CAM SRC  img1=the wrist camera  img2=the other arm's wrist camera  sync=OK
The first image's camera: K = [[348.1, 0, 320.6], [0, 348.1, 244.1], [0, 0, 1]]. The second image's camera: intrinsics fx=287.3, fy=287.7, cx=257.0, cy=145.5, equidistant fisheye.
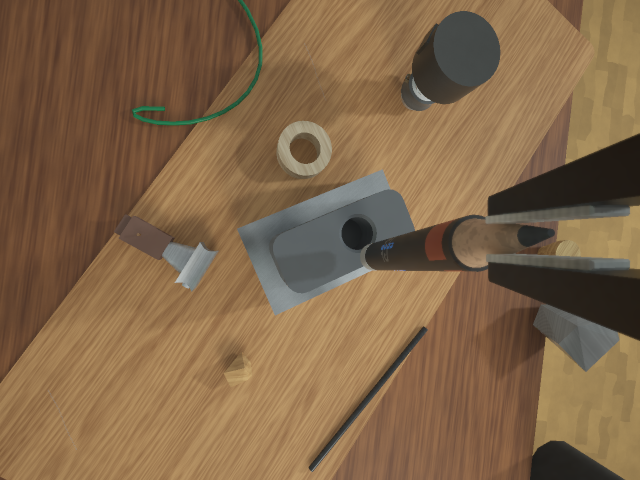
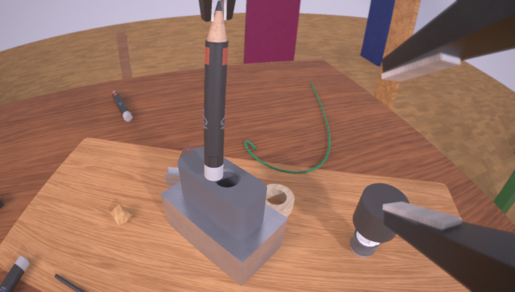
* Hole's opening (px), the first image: (358, 233)
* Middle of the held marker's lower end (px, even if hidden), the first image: (372, 257)
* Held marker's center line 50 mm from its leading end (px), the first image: (403, 252)
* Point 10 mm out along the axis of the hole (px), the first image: (363, 233)
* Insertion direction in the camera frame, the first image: [-0.20, -0.01, 0.98]
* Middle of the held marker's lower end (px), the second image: (213, 176)
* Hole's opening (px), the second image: (227, 177)
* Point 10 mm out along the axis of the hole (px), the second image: (227, 169)
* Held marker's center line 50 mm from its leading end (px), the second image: (214, 118)
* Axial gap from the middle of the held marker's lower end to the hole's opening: 11 mm
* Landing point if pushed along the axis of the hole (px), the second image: (214, 186)
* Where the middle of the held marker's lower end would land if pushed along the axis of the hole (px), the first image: (366, 256)
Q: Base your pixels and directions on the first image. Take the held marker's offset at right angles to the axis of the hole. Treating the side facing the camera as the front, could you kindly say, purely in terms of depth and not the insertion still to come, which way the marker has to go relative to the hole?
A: Toward the front
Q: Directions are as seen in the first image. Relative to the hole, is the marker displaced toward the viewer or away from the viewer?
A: Away from the viewer
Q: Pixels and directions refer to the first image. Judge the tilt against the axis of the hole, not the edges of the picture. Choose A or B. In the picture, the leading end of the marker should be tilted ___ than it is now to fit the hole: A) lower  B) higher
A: B
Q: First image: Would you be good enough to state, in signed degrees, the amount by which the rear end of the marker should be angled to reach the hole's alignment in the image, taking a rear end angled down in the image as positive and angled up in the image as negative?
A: +4°
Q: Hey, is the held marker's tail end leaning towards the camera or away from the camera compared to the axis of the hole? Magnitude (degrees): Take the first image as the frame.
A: Towards, 5°
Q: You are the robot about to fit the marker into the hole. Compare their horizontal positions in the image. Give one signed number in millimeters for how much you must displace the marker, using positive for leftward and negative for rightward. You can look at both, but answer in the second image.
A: -11 mm
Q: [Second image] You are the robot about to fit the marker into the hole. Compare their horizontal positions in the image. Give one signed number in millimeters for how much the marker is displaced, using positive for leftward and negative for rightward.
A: +11 mm
